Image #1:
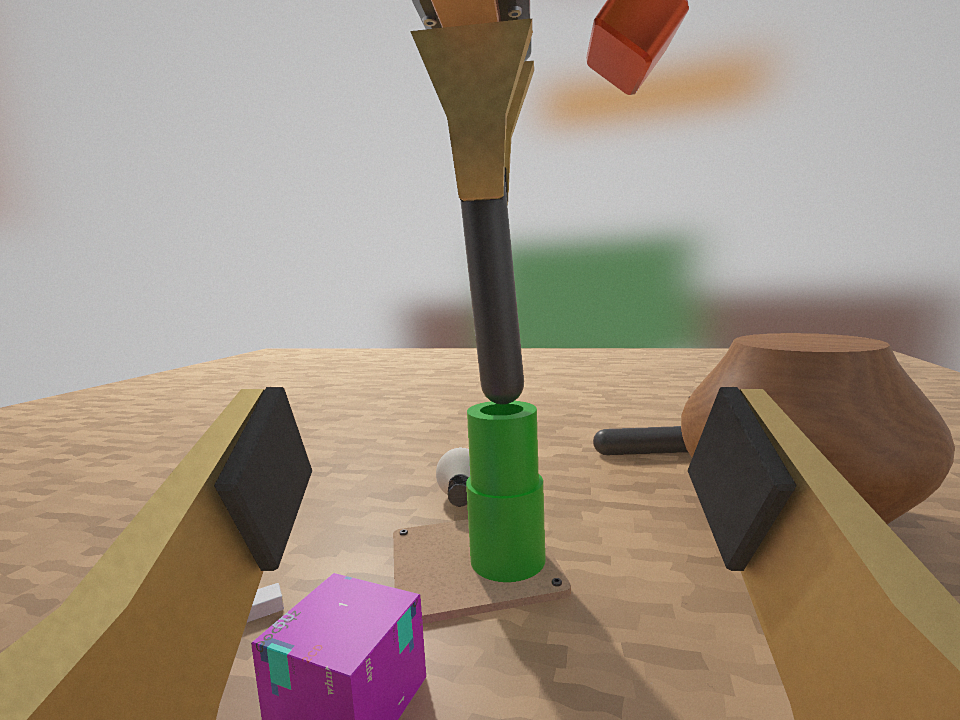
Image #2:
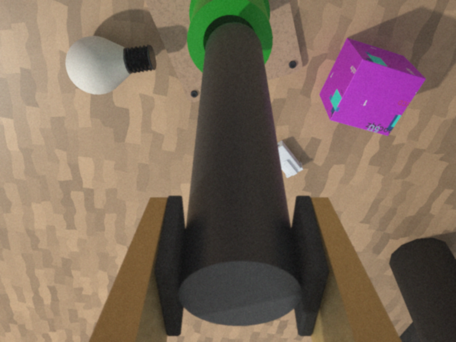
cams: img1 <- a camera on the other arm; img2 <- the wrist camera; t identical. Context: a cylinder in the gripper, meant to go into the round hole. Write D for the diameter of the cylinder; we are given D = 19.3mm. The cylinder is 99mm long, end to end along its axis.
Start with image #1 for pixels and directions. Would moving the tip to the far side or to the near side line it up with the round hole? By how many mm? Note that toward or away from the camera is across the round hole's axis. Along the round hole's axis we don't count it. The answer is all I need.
1.3 mm to the far side

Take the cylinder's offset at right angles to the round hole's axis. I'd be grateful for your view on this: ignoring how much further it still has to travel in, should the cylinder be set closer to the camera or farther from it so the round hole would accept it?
farther

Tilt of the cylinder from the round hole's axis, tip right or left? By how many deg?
3.5 deg right

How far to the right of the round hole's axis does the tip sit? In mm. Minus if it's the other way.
1.3

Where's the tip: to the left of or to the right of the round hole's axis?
right
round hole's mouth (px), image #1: [501, 409]
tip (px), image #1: [504, 403]
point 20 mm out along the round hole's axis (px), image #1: [499, 365]
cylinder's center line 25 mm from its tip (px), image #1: [498, 347]
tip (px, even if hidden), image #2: [233, 41]
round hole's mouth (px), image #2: [229, 42]
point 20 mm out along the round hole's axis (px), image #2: [230, 64]
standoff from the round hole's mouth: 3.0 mm
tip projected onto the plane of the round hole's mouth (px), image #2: [233, 38]
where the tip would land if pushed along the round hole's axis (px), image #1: [504, 410]

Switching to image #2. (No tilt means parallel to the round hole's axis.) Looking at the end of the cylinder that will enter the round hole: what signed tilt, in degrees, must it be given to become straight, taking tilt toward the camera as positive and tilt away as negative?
-3.5°
